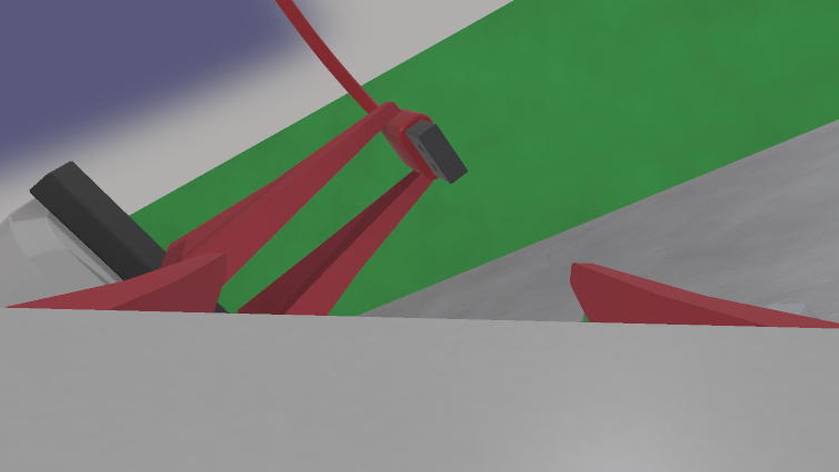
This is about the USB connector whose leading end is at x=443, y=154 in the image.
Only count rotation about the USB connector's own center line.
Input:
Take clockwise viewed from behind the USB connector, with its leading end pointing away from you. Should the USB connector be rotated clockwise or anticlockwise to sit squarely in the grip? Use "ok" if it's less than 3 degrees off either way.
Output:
Clockwise
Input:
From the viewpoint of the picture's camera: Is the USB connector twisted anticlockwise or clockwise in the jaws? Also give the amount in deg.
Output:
Clockwise, 5 degrees
